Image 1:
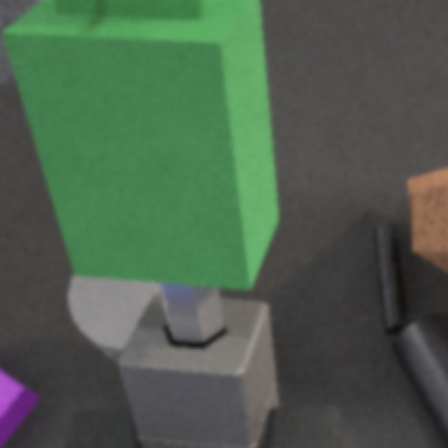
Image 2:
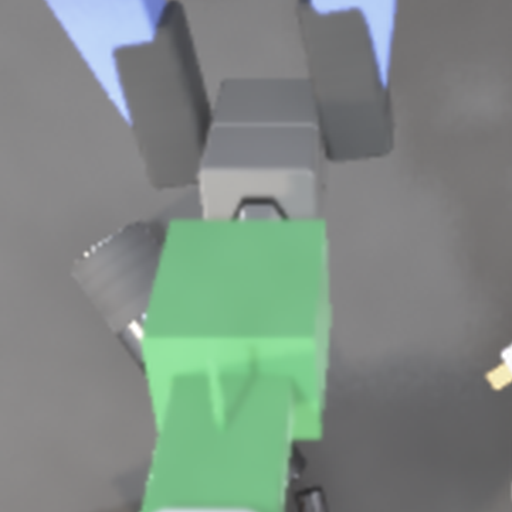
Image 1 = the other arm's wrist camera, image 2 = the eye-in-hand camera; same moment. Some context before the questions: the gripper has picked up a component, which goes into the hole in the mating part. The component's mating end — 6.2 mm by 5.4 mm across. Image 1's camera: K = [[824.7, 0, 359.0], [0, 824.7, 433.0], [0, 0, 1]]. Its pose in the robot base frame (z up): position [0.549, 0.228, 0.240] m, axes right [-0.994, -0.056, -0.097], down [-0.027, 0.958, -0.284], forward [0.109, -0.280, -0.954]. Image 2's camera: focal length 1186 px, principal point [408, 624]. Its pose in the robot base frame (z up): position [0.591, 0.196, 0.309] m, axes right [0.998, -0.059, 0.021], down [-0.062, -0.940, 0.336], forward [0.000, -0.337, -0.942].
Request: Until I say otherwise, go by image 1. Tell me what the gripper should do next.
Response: It's lined up and straight, so slide it straight in.
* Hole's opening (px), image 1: [195, 329]
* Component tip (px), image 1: [195, 326]
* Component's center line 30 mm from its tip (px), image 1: [140, 25]
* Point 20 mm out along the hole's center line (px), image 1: [161, 149]
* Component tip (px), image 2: [261, 225]
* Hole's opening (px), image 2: [260, 221]
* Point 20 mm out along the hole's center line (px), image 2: [244, 320]
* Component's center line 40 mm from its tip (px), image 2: [224, 446]
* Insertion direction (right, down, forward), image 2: [0.00, -0.75, 0.66]
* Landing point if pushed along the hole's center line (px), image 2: [261, 224]
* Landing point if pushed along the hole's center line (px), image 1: [196, 327]
